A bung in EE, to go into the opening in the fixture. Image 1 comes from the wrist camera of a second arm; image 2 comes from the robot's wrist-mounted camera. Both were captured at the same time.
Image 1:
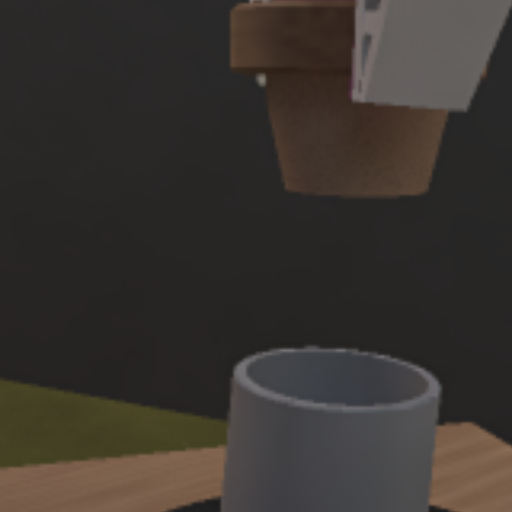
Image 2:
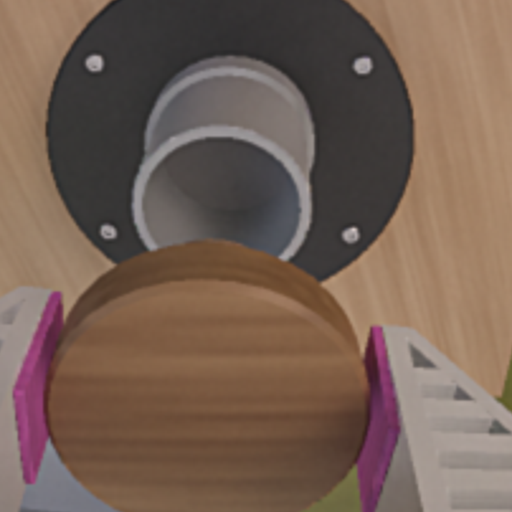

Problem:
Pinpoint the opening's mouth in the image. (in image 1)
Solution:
[338, 375]
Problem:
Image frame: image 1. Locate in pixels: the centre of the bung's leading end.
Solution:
[356, 189]
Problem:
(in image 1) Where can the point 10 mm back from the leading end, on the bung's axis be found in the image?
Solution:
[357, 134]
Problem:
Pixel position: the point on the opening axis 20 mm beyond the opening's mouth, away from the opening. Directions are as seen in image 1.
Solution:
[348, 268]
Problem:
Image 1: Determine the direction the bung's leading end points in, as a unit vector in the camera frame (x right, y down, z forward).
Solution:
[-0.03, 1.00, 0.04]
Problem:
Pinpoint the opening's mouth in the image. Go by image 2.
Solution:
[221, 210]
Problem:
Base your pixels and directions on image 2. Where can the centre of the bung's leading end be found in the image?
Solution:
[210, 305]
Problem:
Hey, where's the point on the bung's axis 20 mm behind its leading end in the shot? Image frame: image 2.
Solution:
[208, 374]
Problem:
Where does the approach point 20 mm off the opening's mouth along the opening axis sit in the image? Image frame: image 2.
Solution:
[215, 260]
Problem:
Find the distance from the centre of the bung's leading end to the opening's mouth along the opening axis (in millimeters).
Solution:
34.8
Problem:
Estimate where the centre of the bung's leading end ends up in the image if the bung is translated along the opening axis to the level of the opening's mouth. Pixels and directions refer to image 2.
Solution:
[222, 210]
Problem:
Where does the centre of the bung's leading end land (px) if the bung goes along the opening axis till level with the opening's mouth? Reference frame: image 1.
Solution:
[338, 375]
